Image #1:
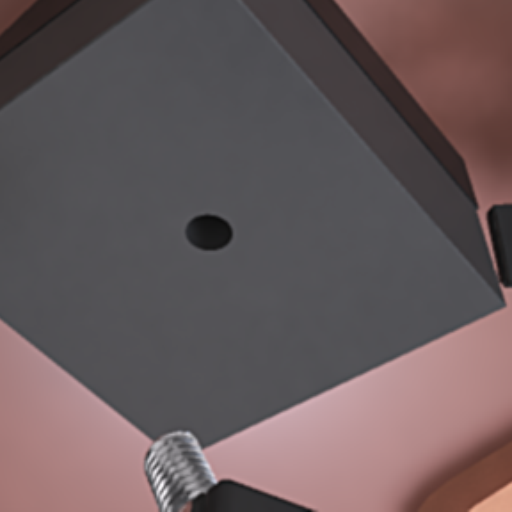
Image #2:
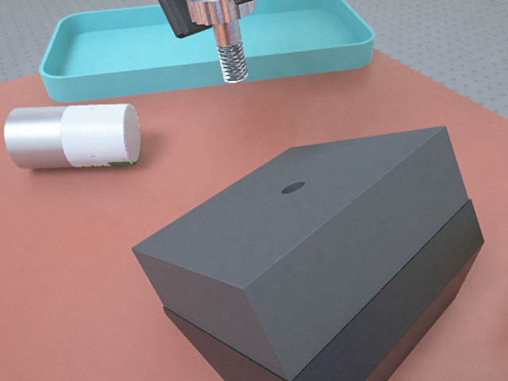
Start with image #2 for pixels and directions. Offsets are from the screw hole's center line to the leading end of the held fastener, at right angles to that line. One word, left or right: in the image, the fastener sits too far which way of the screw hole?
left
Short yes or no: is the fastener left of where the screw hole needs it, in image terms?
Yes
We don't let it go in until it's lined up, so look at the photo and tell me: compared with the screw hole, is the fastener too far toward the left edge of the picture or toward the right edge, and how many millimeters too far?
Toward the left edge, 3 mm
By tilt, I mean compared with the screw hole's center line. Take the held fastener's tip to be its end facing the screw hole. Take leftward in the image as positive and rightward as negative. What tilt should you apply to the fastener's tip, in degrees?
-12°
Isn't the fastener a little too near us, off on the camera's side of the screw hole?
No
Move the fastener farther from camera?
No
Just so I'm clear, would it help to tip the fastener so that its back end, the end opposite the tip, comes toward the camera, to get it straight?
No
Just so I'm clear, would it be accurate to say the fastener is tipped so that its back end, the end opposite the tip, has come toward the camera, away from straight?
Yes
